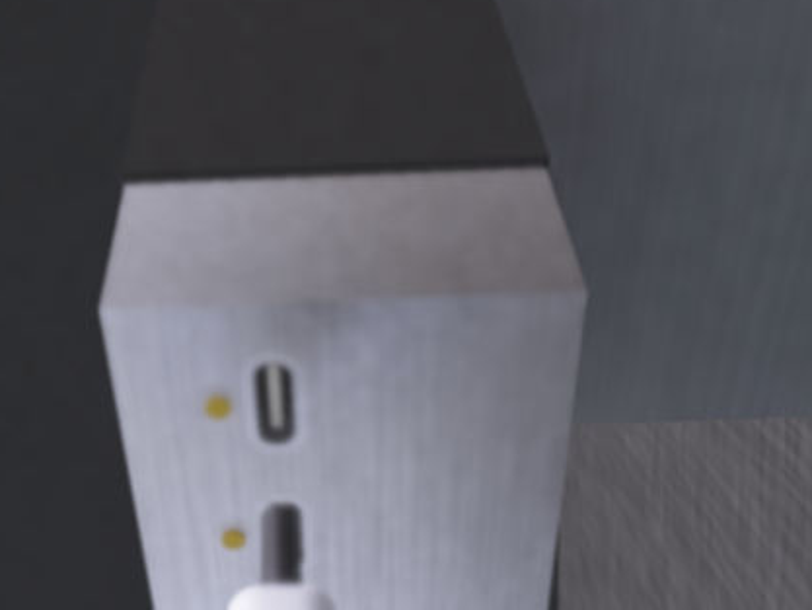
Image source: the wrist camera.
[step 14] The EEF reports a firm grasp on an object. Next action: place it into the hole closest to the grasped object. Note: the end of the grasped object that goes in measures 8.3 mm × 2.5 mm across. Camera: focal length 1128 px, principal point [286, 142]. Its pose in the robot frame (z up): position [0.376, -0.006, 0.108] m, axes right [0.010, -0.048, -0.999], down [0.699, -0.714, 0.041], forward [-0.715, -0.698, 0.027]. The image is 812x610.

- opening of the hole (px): [274, 404]
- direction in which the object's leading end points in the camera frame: [-0.02, -0.55, 0.84]
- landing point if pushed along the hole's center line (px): [281, 424]
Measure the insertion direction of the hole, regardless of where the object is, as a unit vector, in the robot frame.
[-0.98, -0.20, 0.00]
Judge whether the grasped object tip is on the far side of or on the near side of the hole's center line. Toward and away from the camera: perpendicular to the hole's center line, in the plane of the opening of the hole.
far side
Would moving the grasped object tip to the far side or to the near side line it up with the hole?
near side
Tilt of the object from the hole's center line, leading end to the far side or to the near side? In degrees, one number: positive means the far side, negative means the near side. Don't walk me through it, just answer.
0
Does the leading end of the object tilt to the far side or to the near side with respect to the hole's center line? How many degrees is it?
0 deg
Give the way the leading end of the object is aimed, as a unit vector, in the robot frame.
[-0.98, -0.19, 0.02]
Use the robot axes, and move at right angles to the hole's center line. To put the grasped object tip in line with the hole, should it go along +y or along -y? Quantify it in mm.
+y, 2 mm
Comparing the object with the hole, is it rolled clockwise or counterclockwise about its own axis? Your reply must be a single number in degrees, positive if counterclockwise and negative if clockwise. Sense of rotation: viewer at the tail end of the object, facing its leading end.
-3
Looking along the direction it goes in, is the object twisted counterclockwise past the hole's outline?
No.
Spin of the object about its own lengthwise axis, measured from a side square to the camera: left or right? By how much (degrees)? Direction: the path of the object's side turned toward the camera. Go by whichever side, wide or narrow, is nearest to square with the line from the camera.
right, 1 deg
